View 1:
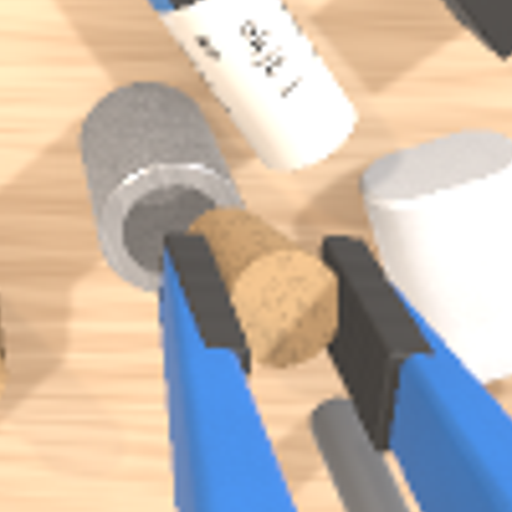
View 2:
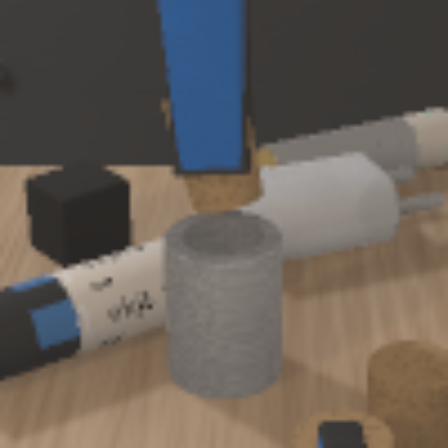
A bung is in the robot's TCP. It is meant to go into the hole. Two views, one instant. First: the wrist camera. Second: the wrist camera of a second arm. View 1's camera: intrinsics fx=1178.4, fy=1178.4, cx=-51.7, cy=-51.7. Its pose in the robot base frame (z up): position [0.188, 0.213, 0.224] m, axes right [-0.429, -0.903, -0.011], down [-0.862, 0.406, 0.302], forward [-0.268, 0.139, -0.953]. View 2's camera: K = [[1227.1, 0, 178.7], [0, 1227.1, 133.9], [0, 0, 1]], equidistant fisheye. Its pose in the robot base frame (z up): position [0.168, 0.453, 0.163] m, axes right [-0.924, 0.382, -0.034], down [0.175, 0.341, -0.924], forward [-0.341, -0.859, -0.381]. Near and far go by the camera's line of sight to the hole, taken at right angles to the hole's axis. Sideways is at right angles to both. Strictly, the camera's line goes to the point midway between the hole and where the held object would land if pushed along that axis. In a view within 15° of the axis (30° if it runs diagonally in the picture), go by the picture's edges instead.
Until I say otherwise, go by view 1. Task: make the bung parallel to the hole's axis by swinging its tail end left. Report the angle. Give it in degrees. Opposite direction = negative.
12
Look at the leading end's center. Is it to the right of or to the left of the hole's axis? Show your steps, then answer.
Leading end at (226,252), hole at (173,231)
Gap along the axis ≈ 4.9 mm
Pushed straight in, it lands at (220,237)
Its miss has a component of 42.3 px right
Scale that way ≈ 5.57 px/mm
Offset = 42.3 / 5.57 = 7.6 mm
Answer: right
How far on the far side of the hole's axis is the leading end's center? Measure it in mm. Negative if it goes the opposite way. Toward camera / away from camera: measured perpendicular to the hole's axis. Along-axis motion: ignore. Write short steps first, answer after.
View 1: leading end at (226,252), hole at (173,231)
View 2: leading end at (228,200), hole at (222,235)
Let g be the gap along the axis, d the offset away from view 1's camera, and s the offset to the right in view 1
s ≈ 7.6 mm
In view 1 it looks 5.9 mm out along the axis: 0.54 g + 0.84 d - 0.03 s = 5.9
In view 2 it looks 8.3 mm out along the axis: 0.89 g + 0.15 d + 0.43 s = 8.3
Solving: g = 5.0 mm, d = 4.1 mm
Answer: 4.1
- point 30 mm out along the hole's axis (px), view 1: (206,332)
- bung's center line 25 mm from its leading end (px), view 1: (284,308)
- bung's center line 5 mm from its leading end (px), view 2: (223,179)
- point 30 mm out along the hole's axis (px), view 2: (219,112)
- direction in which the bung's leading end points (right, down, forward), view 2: [0.23, 0.95, 0.23]
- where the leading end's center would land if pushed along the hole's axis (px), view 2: (228,219)
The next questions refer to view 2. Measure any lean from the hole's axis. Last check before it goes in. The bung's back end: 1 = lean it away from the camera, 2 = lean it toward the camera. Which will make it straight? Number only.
2
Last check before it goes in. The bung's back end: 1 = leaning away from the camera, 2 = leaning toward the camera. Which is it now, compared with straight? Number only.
1
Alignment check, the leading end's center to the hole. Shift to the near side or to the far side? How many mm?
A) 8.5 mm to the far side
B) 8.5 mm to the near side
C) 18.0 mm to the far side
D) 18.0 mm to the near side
B
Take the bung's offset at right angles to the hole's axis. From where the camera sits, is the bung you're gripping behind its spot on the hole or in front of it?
Behind
